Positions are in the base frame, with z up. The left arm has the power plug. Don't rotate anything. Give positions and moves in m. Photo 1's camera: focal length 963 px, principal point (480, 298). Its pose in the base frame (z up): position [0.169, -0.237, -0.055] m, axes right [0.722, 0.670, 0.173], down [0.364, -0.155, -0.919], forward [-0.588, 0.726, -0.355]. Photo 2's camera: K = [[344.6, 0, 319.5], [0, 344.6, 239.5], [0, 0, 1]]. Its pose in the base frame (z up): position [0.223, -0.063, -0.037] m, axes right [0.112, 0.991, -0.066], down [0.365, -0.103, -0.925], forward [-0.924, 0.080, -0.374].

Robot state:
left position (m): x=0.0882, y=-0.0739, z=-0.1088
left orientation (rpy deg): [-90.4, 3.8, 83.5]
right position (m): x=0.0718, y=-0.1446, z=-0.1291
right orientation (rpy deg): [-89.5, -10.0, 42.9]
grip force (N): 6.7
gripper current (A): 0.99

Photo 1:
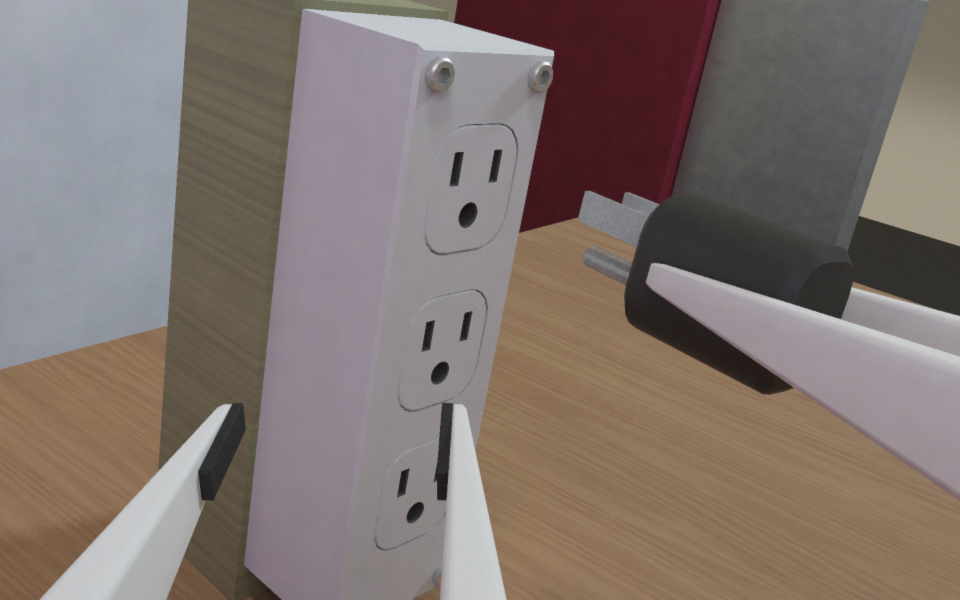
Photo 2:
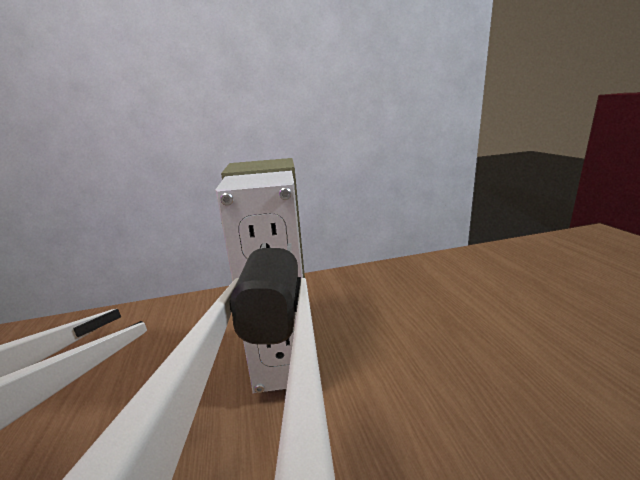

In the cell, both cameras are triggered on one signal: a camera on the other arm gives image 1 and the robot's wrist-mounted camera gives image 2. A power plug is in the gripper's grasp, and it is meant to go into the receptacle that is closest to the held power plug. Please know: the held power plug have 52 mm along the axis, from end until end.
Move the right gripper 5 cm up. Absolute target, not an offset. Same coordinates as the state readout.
x=0.0718, y=-0.1446, z=-0.0791
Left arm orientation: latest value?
[-90.4, 3.8, 83.5]
